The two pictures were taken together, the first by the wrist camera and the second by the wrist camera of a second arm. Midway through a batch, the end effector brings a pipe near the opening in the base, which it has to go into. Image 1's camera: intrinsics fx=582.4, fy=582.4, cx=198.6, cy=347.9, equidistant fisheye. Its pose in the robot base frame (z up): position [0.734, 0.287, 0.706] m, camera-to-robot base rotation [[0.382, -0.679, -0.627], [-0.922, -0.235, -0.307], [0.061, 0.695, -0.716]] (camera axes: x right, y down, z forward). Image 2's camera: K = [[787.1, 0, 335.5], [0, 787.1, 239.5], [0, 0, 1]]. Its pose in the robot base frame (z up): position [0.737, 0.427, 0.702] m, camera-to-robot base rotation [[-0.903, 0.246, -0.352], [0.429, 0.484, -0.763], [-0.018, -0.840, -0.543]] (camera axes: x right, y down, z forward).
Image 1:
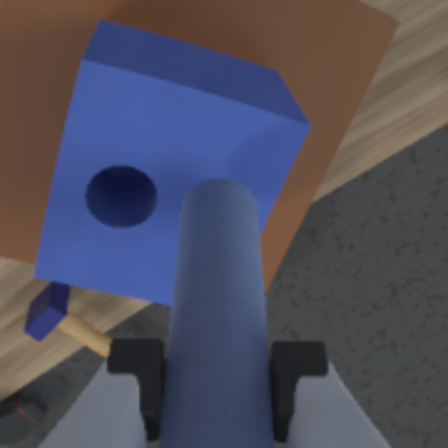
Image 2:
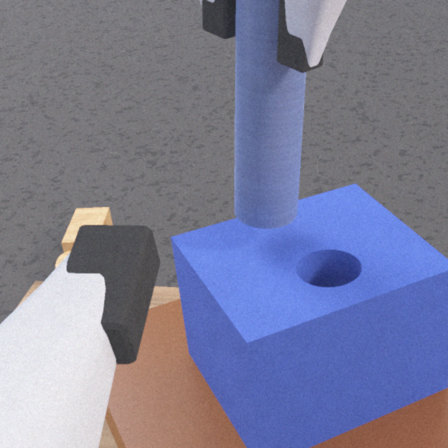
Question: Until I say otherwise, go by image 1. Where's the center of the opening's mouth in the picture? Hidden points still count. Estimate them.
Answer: (121, 197)

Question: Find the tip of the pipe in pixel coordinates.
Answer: (219, 210)

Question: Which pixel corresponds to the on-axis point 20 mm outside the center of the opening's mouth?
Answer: (117, 243)

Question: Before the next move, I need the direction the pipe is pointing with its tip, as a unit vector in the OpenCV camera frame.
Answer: [0.03, -0.73, 0.69]

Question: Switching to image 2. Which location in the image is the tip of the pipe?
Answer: (265, 211)

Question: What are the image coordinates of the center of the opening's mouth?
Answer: (328, 267)

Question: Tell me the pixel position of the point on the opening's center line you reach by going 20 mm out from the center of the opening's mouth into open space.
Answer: (327, 202)

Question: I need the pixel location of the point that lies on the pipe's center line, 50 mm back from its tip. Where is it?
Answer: (272, 35)

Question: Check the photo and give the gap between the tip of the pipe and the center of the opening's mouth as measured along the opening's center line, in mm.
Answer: 8.9 mm

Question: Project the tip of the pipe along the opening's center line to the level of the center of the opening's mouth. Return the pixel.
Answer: (268, 238)

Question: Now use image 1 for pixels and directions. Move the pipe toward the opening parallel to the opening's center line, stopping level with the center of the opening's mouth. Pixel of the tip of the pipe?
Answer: (216, 192)

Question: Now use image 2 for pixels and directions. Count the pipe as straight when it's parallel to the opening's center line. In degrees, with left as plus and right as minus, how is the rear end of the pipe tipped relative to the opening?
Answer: -5°

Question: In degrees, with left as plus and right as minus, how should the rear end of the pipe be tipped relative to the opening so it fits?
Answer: +5°

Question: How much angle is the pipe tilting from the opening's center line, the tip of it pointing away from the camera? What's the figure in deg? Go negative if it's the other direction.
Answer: 2

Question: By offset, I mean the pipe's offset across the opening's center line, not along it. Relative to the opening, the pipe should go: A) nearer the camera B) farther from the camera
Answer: A

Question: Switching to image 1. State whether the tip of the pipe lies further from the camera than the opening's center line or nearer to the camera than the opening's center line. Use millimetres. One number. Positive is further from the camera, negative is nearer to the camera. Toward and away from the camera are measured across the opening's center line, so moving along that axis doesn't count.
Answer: -0.5

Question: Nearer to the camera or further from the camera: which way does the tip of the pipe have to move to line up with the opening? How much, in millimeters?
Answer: Further, 0.5 mm
